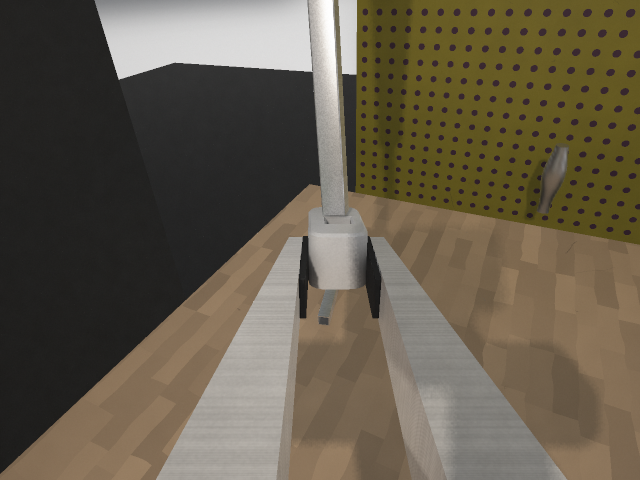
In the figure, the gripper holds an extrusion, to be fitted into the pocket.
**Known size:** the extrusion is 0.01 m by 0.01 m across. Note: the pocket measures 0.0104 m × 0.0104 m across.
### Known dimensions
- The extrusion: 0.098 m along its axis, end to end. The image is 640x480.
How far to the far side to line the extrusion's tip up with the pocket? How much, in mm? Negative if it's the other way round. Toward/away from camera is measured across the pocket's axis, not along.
-5.6
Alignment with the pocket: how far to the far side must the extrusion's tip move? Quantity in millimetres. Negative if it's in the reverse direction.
-5.6
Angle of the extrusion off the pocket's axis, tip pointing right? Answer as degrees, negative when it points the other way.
3.9
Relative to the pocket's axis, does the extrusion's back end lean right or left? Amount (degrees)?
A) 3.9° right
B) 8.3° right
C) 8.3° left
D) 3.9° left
D
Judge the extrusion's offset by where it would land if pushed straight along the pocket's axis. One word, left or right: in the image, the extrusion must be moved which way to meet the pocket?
right
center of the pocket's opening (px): (338, 219)
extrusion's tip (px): (335, 212)
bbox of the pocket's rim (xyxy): [325, 216, 352, 223]
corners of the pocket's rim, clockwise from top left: (325, 216), (349, 216), (352, 223), (326, 223)
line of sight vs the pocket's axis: 74.8°
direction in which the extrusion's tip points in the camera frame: [0.07, 0.95, 0.31]
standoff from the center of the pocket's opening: 1.8 mm
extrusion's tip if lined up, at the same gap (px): (338, 215)
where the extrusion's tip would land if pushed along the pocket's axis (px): (335, 216)
